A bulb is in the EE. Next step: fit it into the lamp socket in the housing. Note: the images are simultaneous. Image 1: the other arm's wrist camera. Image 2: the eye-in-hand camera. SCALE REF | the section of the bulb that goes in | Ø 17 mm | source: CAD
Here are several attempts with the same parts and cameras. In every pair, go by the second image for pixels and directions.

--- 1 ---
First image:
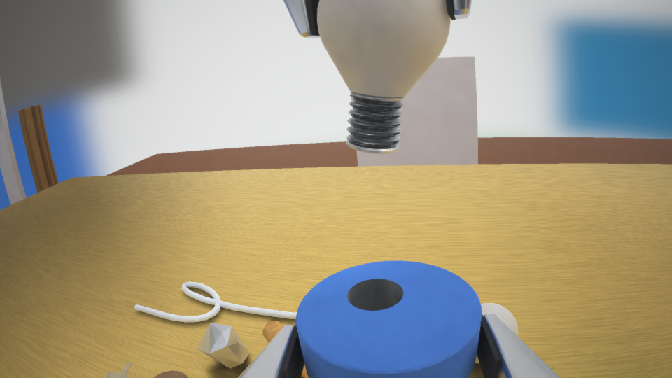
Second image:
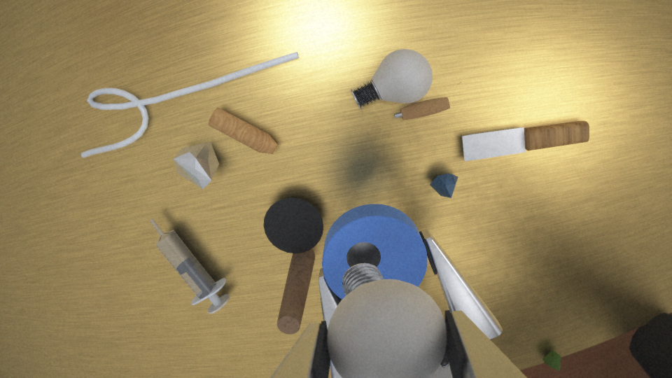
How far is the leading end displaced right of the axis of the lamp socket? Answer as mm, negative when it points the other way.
-2
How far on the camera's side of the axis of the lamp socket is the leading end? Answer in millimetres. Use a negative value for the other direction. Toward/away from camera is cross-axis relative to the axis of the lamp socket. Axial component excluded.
13
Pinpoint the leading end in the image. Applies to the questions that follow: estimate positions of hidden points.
(361, 280)

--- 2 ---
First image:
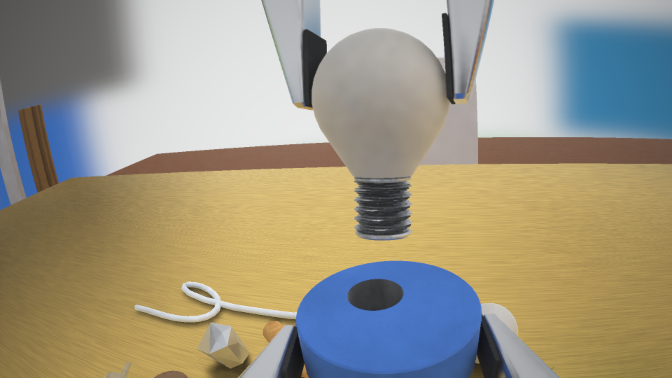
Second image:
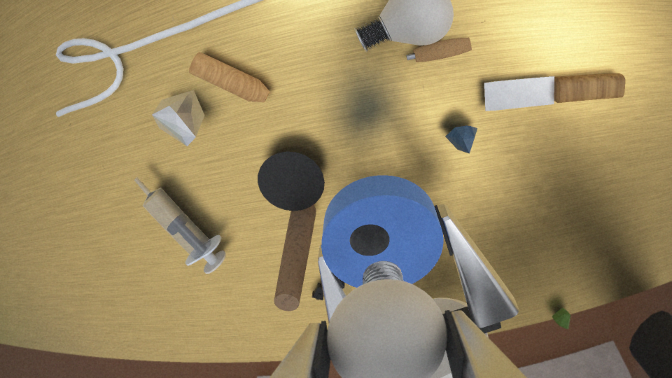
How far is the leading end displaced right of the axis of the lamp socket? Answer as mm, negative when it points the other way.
4
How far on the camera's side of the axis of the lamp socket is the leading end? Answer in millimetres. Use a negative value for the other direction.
-2
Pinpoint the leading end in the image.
(382, 277)

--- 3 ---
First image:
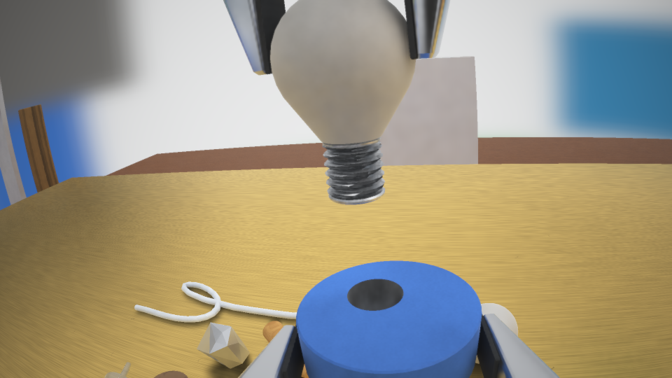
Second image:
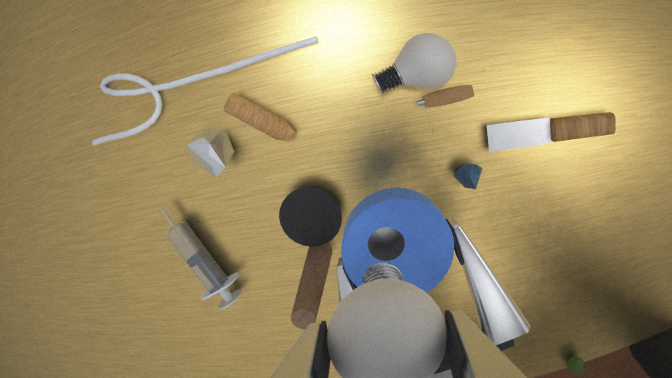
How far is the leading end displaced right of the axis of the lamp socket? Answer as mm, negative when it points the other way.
-3
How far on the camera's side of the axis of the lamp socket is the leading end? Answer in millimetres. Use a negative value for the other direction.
0
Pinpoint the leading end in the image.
(382, 279)

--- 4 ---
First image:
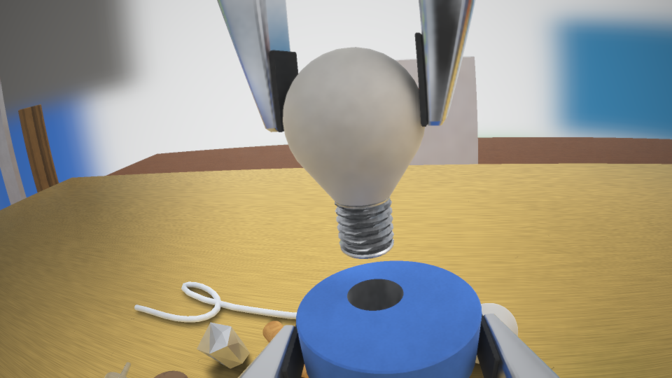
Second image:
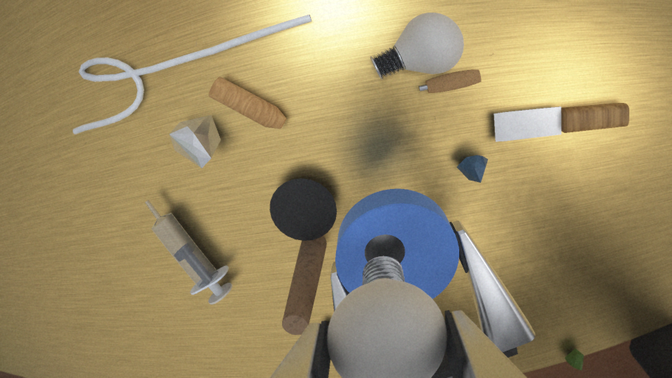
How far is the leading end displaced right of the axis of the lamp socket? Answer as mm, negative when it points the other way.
-2
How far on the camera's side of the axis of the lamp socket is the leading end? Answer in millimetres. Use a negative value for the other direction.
1
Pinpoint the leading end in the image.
(382, 272)
